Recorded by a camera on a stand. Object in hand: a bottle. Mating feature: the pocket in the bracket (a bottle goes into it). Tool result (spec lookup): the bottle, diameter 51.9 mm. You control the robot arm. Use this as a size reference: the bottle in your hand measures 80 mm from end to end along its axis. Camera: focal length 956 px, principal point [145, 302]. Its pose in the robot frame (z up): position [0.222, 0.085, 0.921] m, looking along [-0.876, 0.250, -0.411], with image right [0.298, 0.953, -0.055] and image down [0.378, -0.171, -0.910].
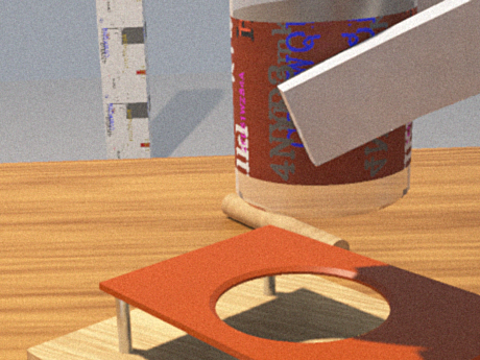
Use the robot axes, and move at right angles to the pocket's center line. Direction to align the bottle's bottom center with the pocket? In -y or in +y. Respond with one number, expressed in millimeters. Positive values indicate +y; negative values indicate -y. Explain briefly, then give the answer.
Move right ≈ -5.6 mm, along [0.45, 0.89, 0.00]
Move away from the camera ≈ -1.4 mm, along [-0.89, 0.45, 0.00]
y: -5.6 × 0.89 + -1.4 × 0.45 = -5.6 mm
Final answer: -5.6

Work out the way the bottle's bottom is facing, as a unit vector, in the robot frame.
[0.02, 0.01, -1.00]

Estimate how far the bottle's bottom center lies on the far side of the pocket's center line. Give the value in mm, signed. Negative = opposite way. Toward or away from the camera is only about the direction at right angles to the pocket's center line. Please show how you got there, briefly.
Bottom at [321, 192], pocket at [301, 300]
Gap along the axis ≈ 35.8 mm
Pushed straight in, it lands at [319, 299]
Its miss has a component of 1.8 px away from the camera
Scale that way ≈ 1.29 px/mm
Offset = 1.8 / 1.29 = 1.4 mm
Final answer: 1.4

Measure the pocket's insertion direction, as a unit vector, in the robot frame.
[0.00, 0.00, -1.00]
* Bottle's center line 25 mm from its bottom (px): [321, 110]
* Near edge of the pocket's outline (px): [300, 339]
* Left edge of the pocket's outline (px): [215, 299]
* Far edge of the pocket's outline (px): [302, 267]
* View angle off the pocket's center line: 66°
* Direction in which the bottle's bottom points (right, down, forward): [0.07, 0.91, 0.40]
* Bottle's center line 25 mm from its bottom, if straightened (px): [323, 110]
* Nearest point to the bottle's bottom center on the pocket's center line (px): [302, 193]
